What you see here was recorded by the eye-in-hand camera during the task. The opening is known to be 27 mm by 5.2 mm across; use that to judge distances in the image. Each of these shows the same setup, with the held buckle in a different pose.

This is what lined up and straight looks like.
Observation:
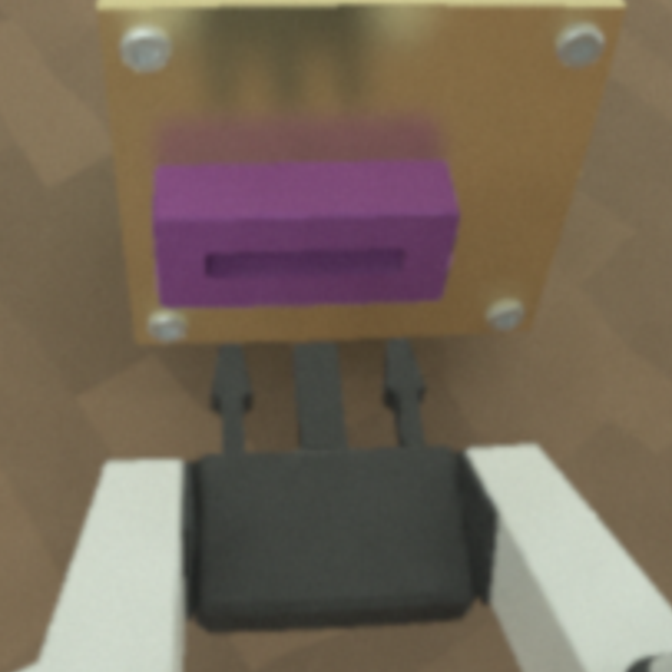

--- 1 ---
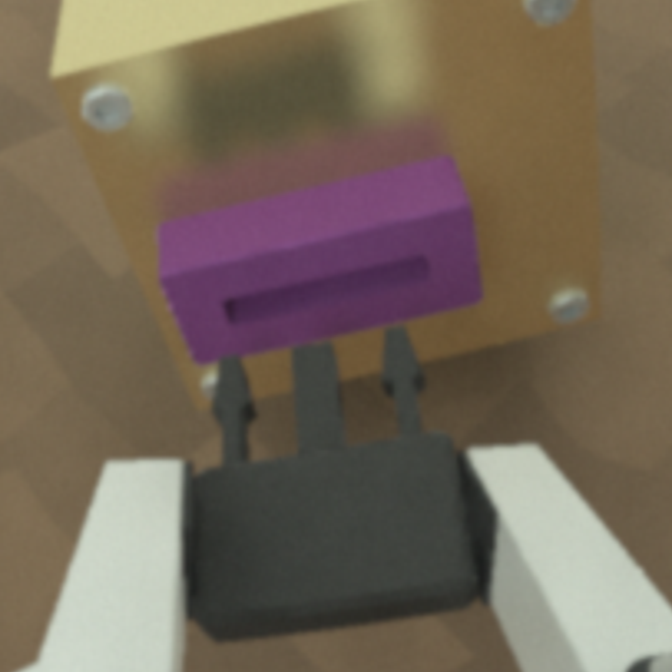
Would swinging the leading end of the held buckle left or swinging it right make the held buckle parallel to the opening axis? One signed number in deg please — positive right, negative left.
-3
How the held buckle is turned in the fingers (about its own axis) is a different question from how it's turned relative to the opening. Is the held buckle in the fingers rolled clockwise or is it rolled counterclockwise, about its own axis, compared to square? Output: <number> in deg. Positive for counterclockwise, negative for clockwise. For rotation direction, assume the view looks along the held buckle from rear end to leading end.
14
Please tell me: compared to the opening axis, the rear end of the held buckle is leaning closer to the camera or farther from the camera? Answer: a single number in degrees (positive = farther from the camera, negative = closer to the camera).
5
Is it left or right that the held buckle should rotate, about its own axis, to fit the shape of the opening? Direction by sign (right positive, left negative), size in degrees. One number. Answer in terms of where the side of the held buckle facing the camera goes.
0
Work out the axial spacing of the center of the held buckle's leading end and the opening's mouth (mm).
7.9

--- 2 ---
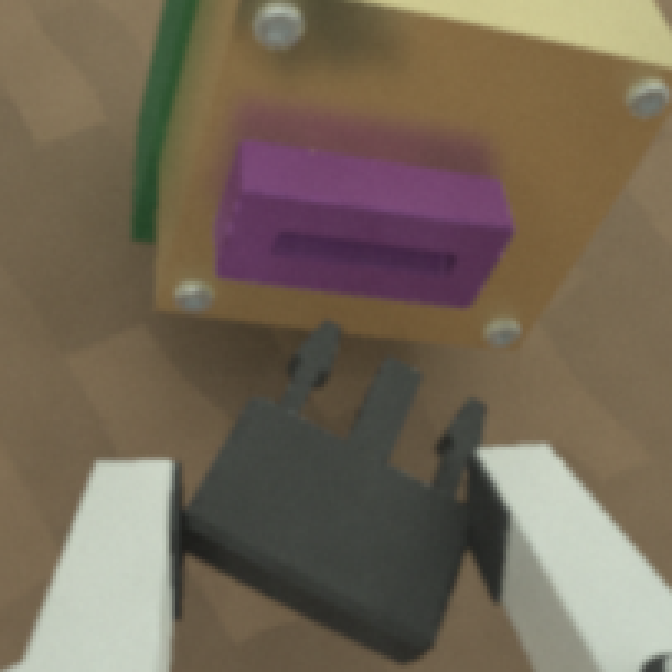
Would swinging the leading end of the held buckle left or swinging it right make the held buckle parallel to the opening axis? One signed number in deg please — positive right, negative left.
-23
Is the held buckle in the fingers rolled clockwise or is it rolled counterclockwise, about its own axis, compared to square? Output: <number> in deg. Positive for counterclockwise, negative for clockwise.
-18
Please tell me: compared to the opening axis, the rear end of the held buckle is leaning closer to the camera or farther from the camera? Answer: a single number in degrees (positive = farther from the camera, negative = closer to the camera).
-13
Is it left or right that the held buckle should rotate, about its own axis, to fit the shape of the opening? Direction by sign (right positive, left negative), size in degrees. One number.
-3
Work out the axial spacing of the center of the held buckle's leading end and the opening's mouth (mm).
22.0

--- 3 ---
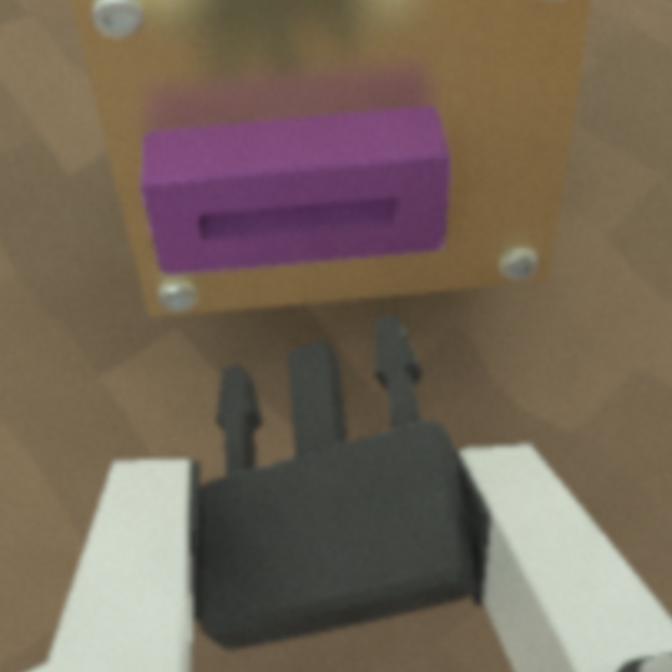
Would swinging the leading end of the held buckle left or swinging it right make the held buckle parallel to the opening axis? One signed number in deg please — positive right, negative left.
0
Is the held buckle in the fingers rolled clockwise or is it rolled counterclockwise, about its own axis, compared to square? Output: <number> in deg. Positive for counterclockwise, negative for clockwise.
26
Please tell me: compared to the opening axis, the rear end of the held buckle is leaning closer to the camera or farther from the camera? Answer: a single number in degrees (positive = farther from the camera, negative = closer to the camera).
0
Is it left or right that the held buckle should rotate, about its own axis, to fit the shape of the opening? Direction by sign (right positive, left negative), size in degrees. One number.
20
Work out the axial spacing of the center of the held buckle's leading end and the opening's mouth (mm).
18.5

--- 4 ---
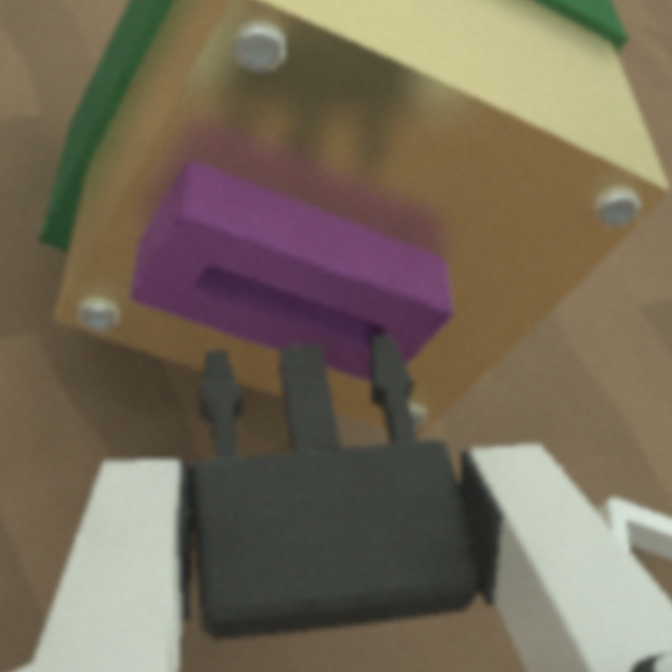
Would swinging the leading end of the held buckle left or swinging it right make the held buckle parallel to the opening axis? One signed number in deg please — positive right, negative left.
8
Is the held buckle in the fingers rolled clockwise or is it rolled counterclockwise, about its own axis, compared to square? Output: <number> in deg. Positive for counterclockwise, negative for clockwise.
0
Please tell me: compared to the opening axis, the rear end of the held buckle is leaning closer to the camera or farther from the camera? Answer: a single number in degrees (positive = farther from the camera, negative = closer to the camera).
1
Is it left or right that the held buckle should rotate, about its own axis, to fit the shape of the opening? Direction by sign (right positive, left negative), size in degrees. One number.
26
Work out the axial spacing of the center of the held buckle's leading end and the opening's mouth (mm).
9.3

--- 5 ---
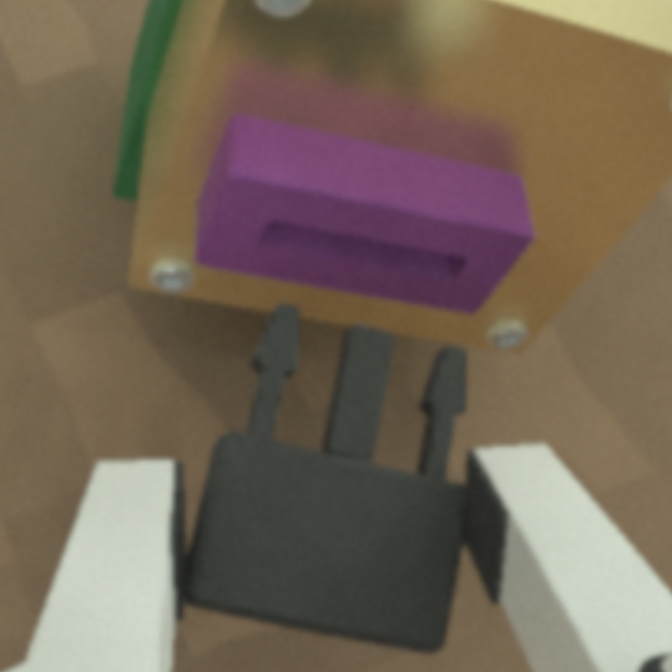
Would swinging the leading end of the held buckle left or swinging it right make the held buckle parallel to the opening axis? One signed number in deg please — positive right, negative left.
-13
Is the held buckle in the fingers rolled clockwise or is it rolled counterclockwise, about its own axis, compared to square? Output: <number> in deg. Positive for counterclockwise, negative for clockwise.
-9
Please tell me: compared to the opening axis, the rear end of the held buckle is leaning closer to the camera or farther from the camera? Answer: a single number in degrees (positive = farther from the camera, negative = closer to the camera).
15
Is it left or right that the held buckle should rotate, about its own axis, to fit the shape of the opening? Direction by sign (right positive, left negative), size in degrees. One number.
4
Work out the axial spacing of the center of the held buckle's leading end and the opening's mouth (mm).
12.0

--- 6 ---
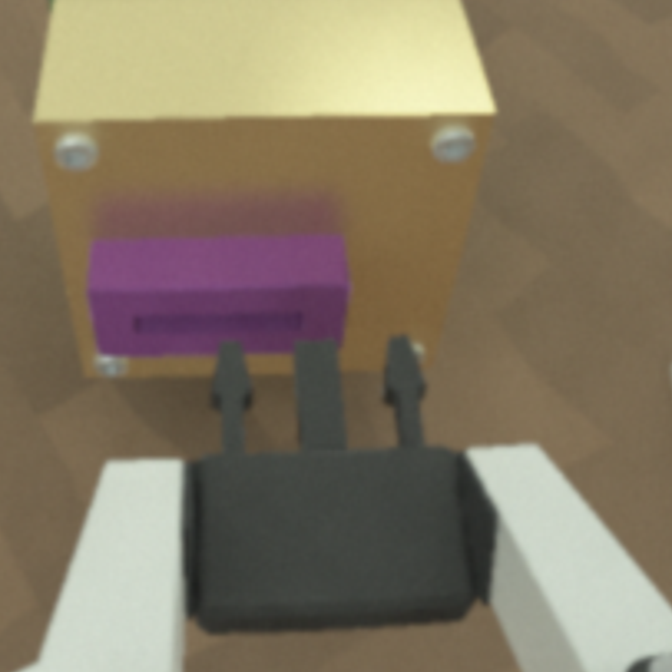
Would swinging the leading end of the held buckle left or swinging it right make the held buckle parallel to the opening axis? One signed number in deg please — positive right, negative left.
0
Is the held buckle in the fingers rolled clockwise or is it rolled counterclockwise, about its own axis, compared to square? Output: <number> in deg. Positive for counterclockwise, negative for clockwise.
0
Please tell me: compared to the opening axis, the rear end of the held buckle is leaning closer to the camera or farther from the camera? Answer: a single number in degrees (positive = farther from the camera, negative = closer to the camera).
0
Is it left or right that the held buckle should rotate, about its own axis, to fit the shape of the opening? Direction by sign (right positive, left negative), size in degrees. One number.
0
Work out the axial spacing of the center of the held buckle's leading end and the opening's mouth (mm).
23.3

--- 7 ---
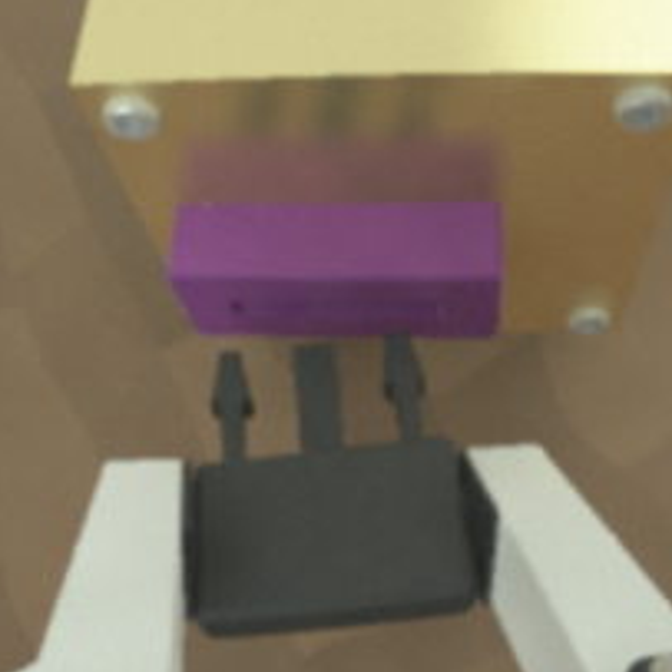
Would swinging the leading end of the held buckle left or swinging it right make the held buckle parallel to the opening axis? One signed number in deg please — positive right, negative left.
8
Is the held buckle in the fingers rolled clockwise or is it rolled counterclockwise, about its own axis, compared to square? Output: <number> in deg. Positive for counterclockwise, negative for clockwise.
8
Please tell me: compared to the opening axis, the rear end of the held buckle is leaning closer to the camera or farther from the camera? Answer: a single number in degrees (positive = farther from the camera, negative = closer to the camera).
-15
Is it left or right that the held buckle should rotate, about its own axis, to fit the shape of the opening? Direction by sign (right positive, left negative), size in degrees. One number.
-2
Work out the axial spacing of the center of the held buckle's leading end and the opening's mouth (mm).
4.6
